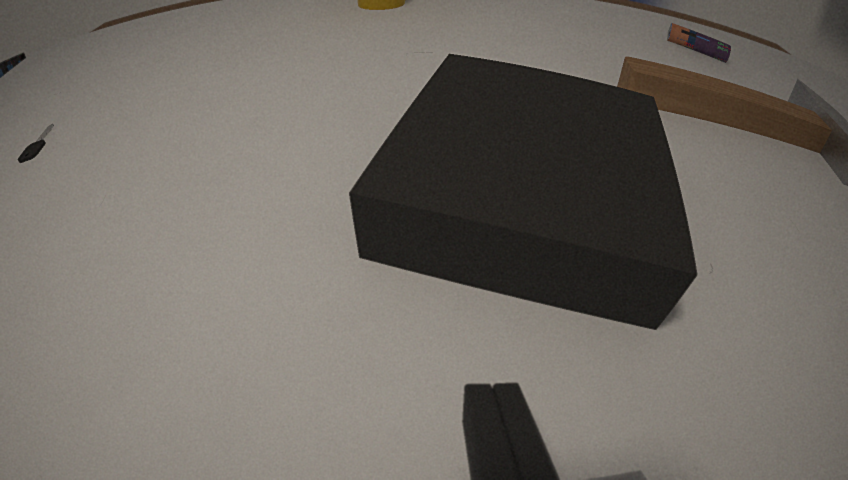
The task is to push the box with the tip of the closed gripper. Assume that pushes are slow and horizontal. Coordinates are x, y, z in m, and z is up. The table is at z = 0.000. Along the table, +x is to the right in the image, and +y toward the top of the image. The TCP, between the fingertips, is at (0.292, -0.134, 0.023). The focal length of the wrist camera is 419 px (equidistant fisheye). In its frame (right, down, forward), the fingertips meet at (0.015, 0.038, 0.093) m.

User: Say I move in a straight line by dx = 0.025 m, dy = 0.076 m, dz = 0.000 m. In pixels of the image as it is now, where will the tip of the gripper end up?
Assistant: (537, 190)

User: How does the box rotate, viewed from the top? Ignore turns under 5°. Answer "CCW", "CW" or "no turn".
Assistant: no turn
